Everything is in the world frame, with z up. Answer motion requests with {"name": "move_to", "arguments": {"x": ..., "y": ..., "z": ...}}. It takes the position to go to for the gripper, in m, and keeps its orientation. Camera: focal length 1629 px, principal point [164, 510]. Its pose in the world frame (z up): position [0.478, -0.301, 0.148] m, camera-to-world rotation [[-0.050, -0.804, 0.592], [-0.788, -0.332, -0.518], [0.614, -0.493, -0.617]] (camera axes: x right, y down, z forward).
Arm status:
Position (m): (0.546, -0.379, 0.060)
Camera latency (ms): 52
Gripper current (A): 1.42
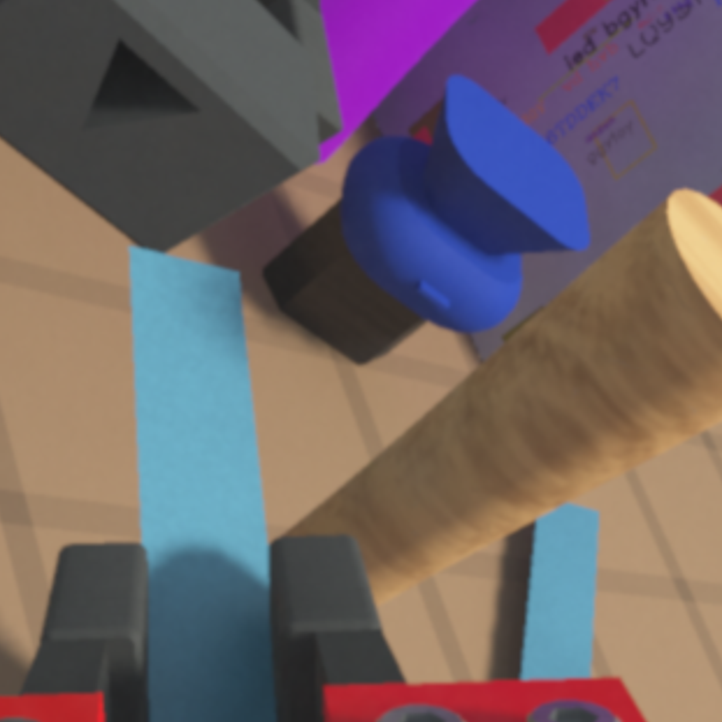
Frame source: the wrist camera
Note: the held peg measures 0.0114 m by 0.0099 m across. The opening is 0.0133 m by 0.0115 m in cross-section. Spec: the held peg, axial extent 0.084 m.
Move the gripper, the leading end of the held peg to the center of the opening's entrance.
{"name": "move_to", "arguments": {"x": 0.570, "y": -0.375, "z": 0.061}}
